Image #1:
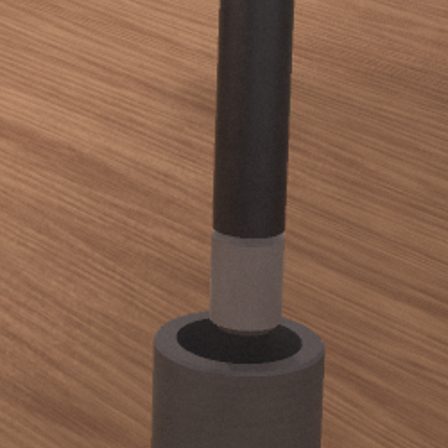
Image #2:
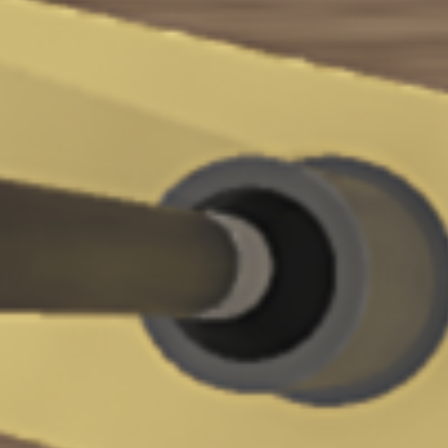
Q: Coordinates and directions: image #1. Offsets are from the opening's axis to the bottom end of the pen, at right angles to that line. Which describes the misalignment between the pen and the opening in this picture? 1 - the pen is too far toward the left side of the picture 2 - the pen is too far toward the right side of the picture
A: 2

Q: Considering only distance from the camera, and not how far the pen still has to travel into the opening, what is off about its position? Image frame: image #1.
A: It is too close to the camera
